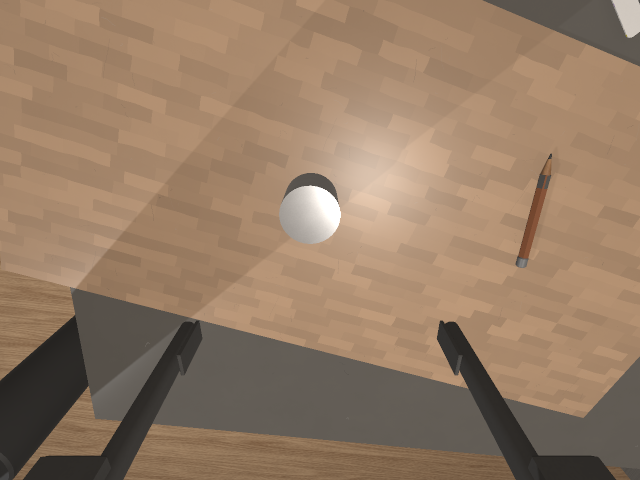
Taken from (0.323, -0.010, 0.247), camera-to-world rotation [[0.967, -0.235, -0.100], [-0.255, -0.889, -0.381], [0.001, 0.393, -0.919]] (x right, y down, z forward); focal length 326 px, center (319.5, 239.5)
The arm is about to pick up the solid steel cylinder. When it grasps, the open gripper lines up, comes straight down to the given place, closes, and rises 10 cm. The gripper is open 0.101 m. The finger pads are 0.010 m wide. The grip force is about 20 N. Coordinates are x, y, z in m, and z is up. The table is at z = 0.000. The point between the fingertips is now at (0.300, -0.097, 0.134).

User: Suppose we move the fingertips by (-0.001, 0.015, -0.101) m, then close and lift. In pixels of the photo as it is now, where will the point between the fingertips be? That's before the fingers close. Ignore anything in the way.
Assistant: (313, 218)

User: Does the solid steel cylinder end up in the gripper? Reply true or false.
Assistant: true
